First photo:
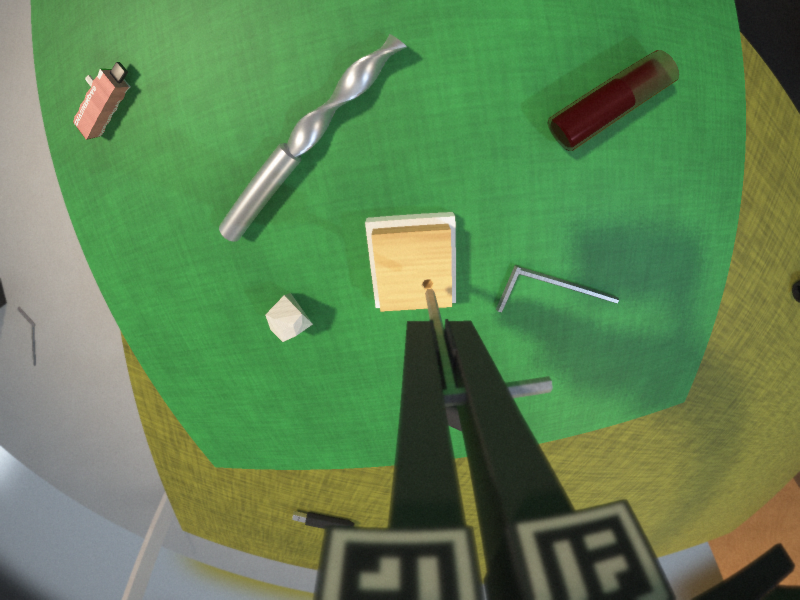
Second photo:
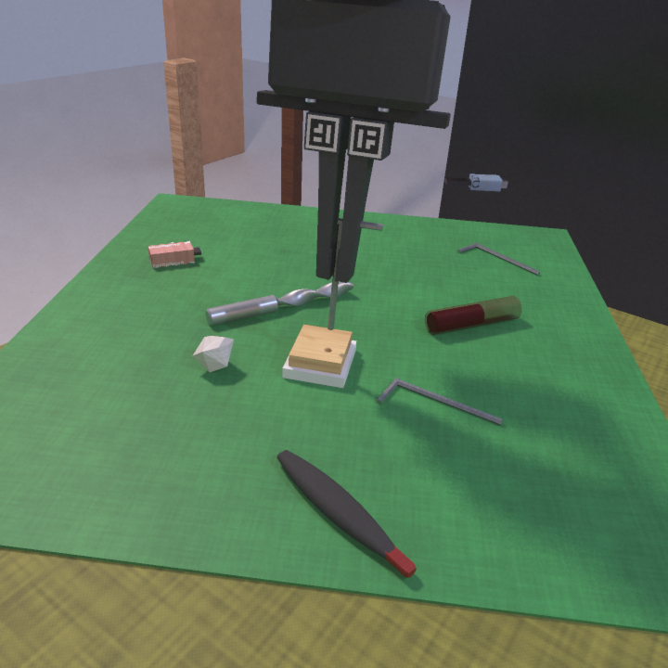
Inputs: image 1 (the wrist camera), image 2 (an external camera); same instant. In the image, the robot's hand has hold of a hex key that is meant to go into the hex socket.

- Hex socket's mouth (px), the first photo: (427, 284)
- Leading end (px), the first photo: (429, 292)
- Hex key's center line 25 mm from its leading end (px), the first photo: (436, 323)
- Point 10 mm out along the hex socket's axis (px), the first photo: (429, 296)
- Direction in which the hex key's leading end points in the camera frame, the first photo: [0.00, -0.37, 0.93]
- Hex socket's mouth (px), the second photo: (328, 349)
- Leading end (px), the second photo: (330, 329)
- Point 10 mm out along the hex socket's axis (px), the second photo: (329, 334)
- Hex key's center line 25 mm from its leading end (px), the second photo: (334, 286)
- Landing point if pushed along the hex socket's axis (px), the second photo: (329, 347)
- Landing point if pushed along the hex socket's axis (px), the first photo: (427, 278)

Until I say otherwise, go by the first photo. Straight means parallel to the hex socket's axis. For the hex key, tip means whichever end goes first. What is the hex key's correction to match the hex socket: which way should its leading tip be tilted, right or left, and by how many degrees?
Right, 2 degrees

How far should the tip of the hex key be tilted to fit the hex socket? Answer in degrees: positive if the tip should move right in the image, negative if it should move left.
+2°

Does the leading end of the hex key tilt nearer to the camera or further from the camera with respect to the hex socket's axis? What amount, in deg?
7° further

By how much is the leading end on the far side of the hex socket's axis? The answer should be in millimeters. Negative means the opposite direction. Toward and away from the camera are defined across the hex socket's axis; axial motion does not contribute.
-2.7

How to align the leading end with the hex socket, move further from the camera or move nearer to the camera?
Further

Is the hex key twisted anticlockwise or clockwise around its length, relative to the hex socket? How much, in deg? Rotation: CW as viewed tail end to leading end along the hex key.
Unclear from this view: somewhere between 5° clockwise and 24° anticlockwise. A closer look or another angle would help.
